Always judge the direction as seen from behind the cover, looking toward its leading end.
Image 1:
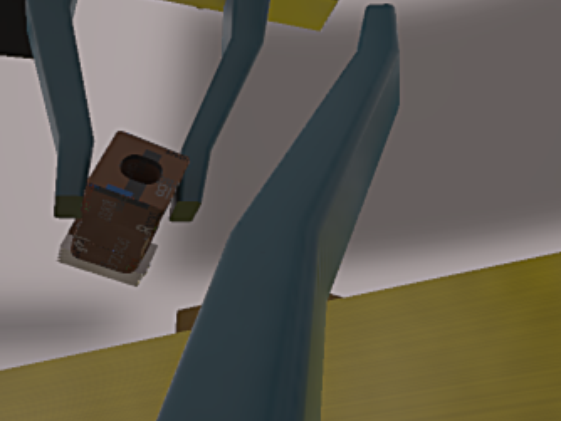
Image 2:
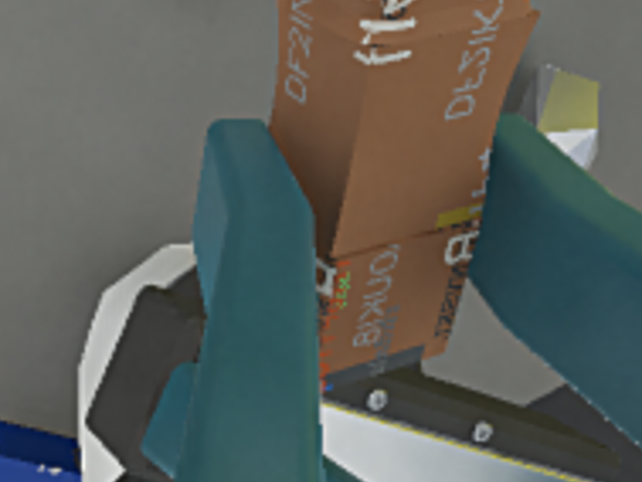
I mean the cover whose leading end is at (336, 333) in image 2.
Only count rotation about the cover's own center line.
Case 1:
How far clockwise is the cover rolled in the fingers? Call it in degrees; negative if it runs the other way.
-19

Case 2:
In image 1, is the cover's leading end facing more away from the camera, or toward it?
toward
